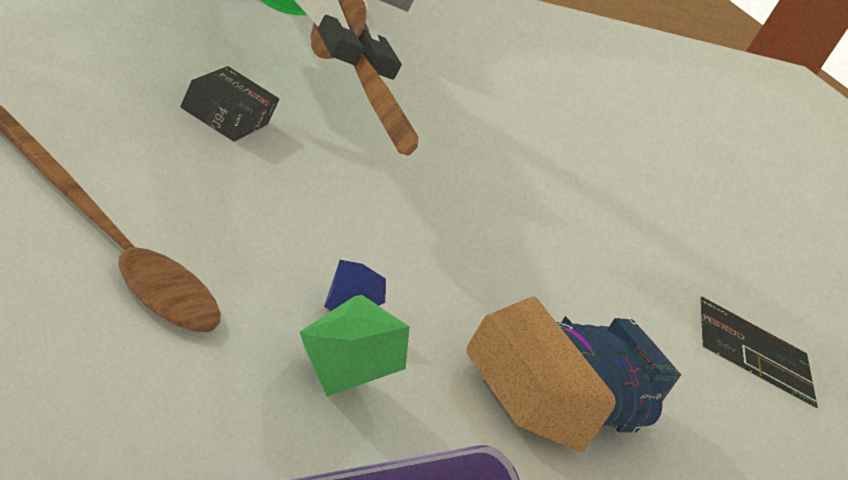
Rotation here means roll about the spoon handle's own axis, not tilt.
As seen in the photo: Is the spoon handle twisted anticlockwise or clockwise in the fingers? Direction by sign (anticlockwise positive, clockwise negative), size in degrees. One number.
-20

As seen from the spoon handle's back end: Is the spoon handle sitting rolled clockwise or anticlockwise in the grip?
Anticlockwise
